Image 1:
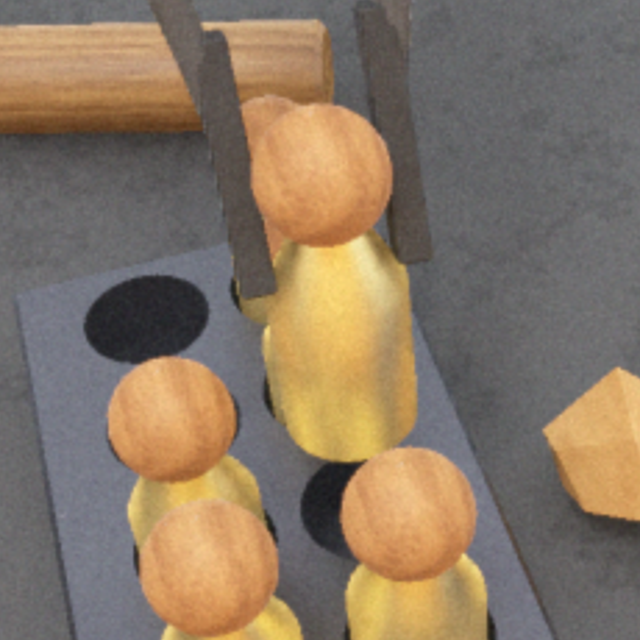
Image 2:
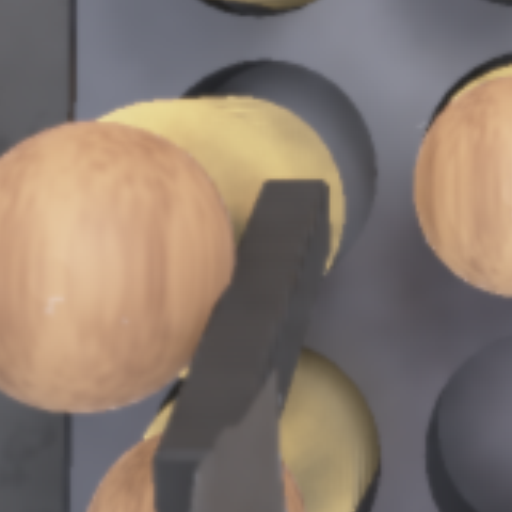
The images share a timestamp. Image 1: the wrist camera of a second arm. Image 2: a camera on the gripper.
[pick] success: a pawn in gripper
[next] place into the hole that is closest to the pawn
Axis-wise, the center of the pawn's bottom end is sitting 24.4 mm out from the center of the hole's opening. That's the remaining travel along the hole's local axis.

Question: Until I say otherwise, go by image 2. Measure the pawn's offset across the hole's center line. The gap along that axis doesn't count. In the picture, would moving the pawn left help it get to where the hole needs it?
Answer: Yes
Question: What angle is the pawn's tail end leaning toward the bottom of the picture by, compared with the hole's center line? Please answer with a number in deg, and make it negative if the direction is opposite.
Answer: 0
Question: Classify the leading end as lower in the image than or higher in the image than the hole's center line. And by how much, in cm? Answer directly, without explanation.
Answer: lower, 0.24 cm
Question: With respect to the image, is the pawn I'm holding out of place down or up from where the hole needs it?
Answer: down
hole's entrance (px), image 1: (371, 503)
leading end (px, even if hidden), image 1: (351, 412)
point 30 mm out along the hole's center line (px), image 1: (358, 399)
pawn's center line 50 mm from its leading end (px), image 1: (324, 200)
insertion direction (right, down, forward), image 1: [0.07, 0.65, 0.76]
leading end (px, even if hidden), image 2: (231, 211)
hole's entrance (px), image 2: (261, 176)
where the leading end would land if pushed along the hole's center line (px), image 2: (271, 196)
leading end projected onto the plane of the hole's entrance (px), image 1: (361, 495)
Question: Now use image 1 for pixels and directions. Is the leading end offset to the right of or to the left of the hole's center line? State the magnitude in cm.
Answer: left, 0.16 cm
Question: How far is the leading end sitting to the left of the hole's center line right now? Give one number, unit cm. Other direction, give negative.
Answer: +0.16
